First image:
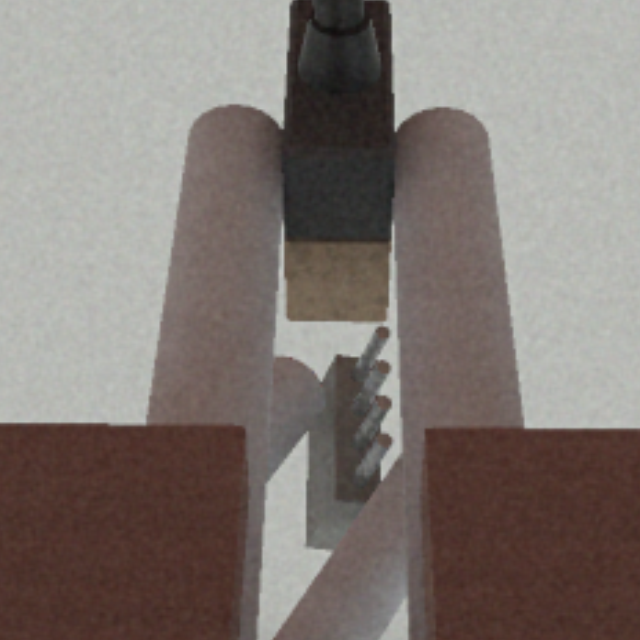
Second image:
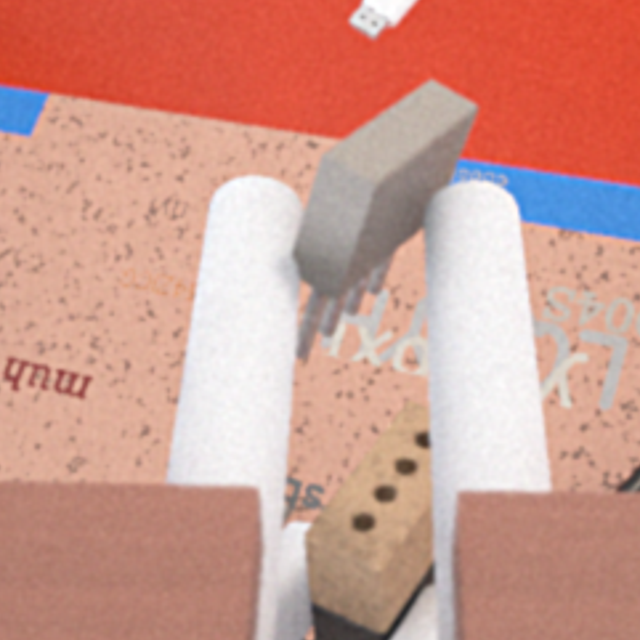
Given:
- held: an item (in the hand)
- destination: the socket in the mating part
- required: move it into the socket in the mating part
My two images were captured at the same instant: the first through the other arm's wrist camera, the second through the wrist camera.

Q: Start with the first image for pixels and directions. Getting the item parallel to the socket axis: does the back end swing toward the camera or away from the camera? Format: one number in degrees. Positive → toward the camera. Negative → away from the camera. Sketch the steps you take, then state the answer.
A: Tip at (384, 384)
20 mm back along its center line: (340, 457)
If it were straight, that would be at (379, 479)
The difference has a component of 16.8 px away from the camera
At about 6.19 px/mm, that's 16.8 / 6.19 = 2.7 mm
Its back end leans asin(2.7 / 20) = 8° that way, so its tip points toward the camera
Answer: 8
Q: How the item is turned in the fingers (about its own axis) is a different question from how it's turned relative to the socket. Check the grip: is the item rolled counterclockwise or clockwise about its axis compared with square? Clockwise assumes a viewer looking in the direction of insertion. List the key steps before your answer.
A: Across its tip, its midline runs from (376, 383) to (391, 385)
Square in the fingers, that would run from (377, 380) to (390, 389)
So it's rolled about 31° clockwise
Answer: clockwise
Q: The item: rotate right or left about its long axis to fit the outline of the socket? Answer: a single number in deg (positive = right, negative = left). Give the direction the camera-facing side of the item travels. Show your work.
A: Across its tip, its midline runs from (376, 383) to (391, 385)
Matched to the socket, that would run from (376, 383) to (391, 386)
So it's rolled about 1° right
Answer: -1
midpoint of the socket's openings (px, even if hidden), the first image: (337, 237)
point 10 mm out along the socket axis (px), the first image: (337, 297)
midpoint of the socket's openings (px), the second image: (395, 478)
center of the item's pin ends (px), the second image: (338, 320)
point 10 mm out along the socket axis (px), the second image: (393, 420)
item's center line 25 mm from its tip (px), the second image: (402, 137)
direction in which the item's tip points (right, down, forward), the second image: [-0.27, 0.73, 0.63]
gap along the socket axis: 24.1 mm
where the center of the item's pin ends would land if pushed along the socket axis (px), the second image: (347, 468)
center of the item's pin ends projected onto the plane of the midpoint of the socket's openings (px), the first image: (390, 247)
